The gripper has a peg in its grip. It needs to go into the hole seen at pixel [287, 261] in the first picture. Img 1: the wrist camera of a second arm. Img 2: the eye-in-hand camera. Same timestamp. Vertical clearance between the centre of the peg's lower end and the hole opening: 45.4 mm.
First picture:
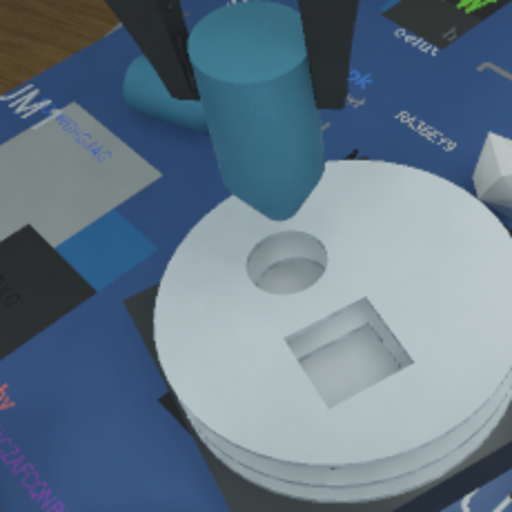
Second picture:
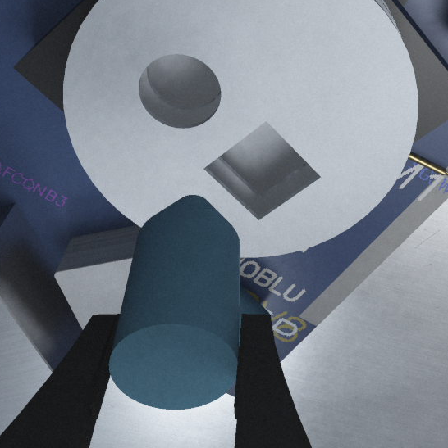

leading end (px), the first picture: (280, 206)
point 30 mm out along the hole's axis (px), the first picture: (271, 200)
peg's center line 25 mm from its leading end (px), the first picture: (268, 142)
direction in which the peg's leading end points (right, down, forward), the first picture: [0.02, 0.52, 0.85]
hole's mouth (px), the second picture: (180, 92)
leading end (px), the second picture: (193, 209)
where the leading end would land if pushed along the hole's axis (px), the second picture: (210, 133)
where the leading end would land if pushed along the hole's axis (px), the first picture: (303, 302)

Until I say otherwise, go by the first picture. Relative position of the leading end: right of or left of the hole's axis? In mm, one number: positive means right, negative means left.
2.0

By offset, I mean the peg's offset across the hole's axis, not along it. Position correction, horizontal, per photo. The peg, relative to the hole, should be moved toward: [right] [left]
Left

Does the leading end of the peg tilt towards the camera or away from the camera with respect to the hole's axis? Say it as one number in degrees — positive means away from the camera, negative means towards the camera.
3

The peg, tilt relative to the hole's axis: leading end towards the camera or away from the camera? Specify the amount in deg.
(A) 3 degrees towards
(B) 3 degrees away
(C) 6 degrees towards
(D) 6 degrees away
B

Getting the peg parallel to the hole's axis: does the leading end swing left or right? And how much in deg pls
2 degrees right

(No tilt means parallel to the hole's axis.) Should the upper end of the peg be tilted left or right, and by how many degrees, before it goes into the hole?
Left, 2 degrees

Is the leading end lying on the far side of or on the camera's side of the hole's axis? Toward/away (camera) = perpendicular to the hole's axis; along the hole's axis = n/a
camera's side
